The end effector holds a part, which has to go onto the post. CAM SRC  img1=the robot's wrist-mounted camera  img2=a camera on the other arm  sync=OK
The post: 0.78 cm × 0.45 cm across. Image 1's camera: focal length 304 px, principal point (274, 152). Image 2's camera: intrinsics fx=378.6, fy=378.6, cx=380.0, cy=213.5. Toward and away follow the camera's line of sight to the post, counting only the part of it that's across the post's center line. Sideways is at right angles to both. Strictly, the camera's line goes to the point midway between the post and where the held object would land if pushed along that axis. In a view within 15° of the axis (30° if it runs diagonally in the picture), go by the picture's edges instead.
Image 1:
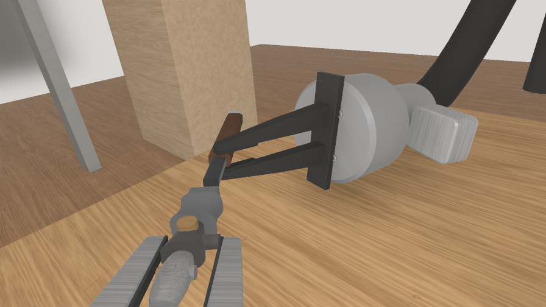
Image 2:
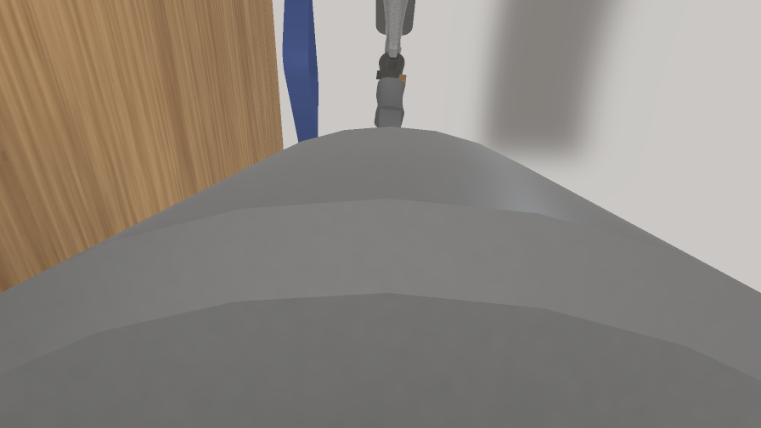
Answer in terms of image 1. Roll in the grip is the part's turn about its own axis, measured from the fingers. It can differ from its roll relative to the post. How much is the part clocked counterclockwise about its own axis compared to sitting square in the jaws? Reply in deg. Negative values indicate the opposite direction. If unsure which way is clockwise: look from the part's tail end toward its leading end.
+5

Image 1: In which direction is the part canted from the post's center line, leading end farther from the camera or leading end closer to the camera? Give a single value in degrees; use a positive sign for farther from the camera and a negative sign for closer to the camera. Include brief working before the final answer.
Leading end at (206, 195)
50 mm back along its center line: (174, 277)
If it were straight, that would be at (173, 282)
The difference has a component of 5.3 px closer to the camera
At about 2.32 px/mm, that's 5.3 / 2.32 = 2.3 mm
Its tail end leans asin(2.3 / 50) = 3° that way, so its leading end points farther from the camera
Answer: +3

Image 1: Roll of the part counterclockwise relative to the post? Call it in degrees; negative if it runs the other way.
+5
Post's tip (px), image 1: (210, 183)
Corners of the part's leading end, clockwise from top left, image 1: (190, 187), (218, 185), (221, 204), (193, 205)
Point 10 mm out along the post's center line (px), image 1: (206, 193)
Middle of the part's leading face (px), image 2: (388, 133)
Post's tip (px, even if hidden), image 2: (388, 155)
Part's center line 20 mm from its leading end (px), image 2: (390, 97)
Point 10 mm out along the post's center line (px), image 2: (388, 136)
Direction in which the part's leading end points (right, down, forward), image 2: [-0.05, 0.93, -0.36]
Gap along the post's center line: 11.6 mm
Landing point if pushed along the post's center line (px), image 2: (388, 156)
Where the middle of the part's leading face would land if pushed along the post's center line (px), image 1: (210, 183)
